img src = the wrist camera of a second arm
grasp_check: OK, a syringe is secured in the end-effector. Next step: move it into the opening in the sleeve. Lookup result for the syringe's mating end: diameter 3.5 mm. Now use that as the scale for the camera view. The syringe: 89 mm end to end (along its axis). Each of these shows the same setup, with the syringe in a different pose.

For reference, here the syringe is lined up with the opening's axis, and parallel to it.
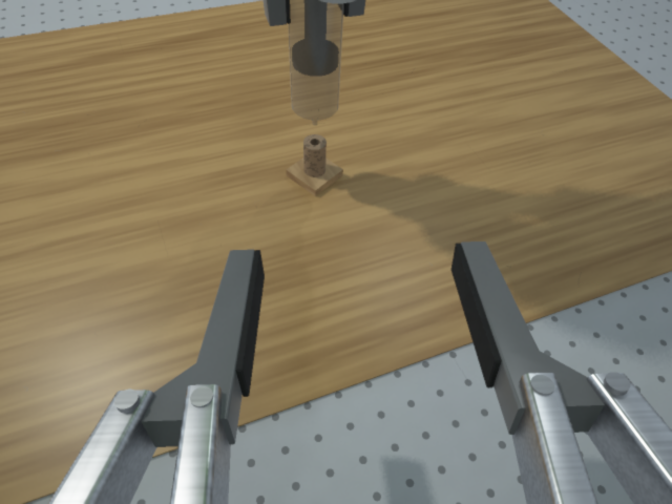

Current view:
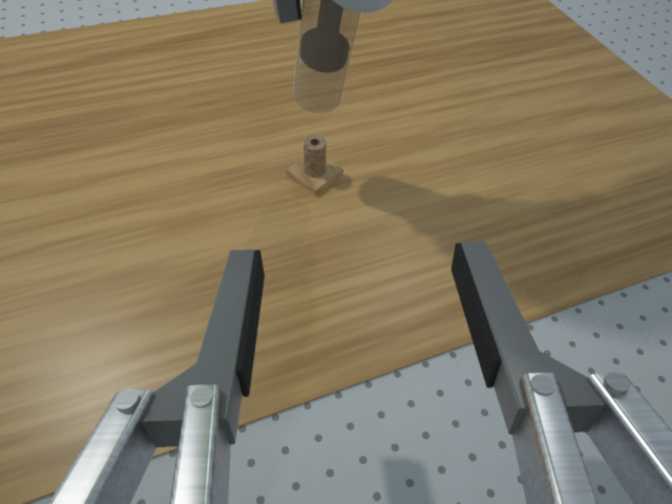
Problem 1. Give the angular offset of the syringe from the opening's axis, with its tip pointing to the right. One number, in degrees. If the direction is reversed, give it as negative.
-7

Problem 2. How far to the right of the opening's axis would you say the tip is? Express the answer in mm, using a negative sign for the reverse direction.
0

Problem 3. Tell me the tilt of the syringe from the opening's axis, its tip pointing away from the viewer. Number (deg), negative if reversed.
8

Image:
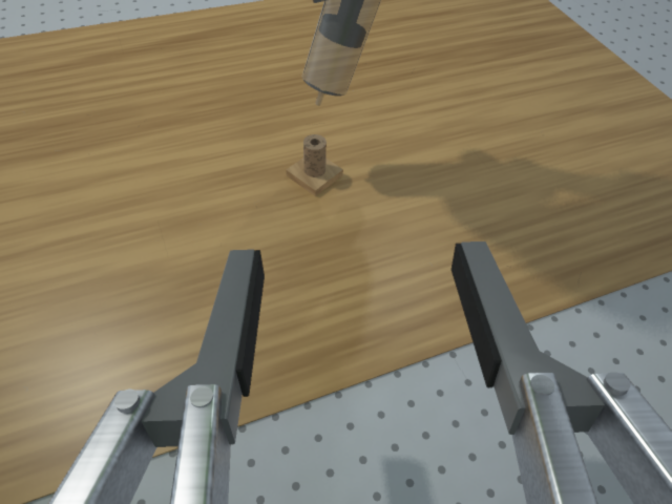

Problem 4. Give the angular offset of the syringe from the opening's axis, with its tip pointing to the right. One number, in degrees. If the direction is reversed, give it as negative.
-17

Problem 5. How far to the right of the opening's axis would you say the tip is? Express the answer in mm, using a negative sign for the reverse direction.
1

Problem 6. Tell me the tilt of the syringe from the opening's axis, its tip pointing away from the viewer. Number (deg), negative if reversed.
-12

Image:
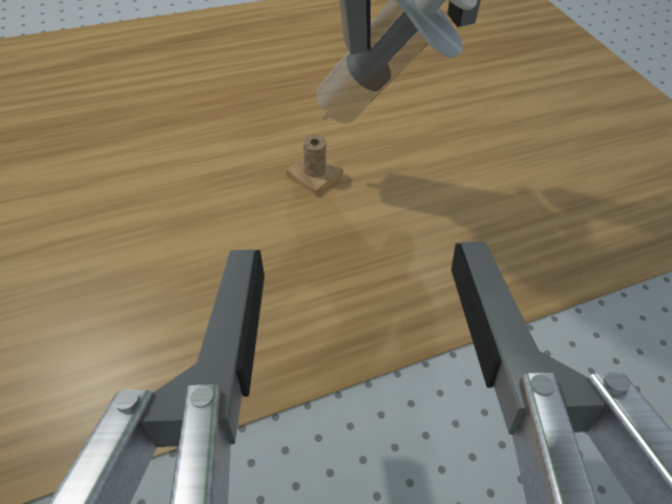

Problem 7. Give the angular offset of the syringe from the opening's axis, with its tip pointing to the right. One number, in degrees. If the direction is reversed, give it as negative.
-32

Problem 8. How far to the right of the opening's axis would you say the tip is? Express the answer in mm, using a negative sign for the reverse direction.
5

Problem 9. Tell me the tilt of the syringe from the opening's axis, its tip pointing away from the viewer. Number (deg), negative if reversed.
8

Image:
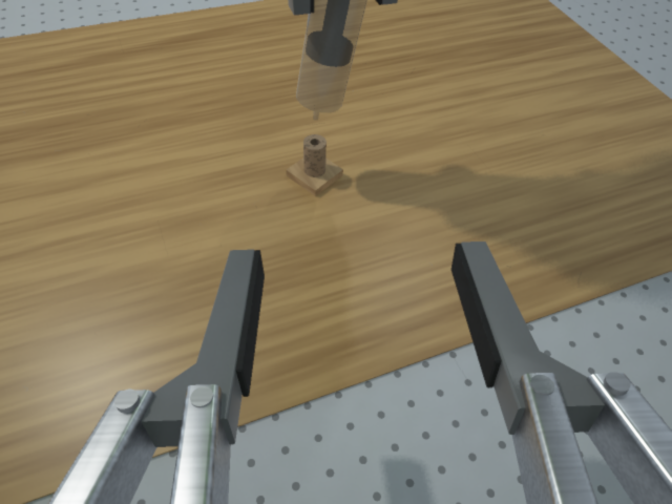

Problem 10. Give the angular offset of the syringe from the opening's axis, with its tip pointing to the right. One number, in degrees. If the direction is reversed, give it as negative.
-9

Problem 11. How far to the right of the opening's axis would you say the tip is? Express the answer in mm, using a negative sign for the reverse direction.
0

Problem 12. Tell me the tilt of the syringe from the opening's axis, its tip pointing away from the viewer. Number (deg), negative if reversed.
-5

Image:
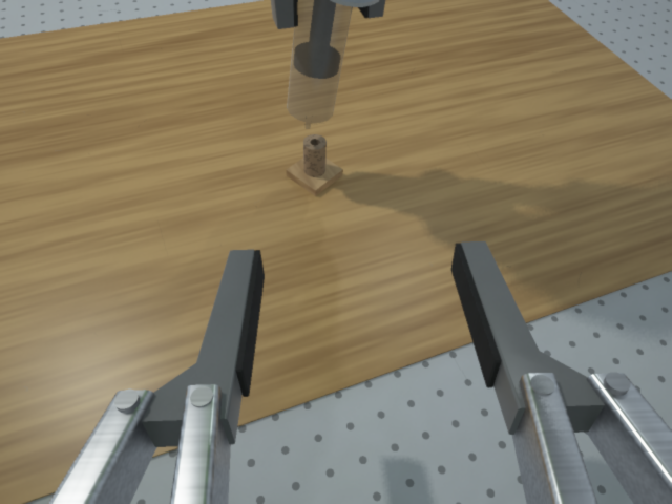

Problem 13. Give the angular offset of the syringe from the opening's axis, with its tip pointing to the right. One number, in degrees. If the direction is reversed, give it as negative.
-7

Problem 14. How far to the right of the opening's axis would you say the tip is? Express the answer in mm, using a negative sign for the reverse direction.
-4

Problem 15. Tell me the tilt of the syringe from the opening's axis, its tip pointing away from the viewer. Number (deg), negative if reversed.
-3

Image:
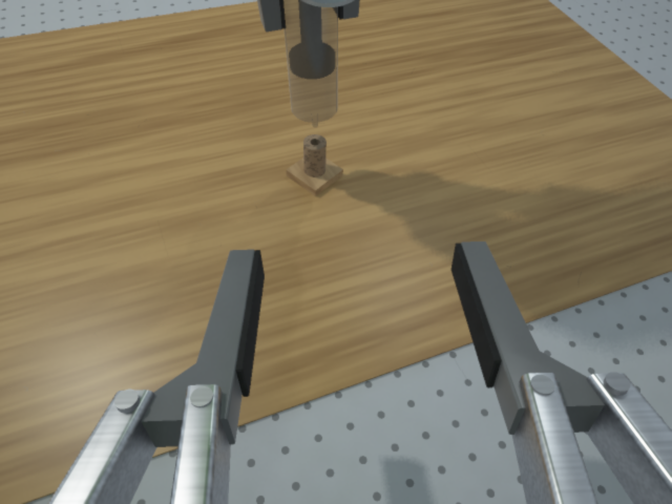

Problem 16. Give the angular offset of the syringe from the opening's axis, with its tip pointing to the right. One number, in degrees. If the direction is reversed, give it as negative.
2

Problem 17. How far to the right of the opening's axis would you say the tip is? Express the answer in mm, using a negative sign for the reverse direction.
0

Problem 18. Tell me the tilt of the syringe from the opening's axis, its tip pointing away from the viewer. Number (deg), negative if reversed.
0

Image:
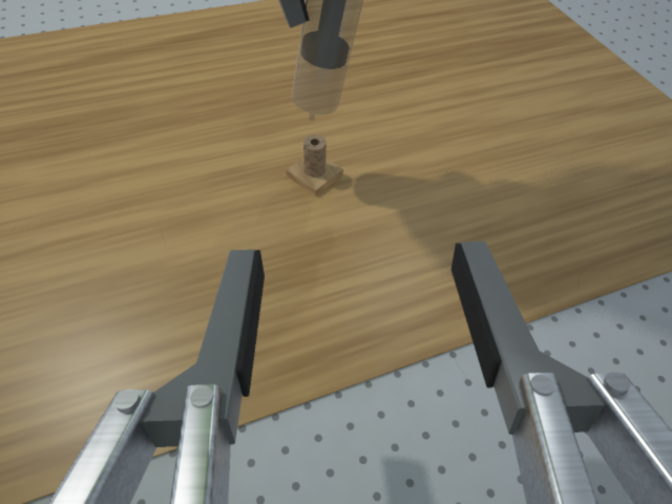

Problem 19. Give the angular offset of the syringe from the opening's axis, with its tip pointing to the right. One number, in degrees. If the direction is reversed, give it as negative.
-9

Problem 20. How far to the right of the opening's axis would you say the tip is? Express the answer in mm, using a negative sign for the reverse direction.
-2

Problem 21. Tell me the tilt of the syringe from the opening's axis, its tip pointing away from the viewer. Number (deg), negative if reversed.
-3
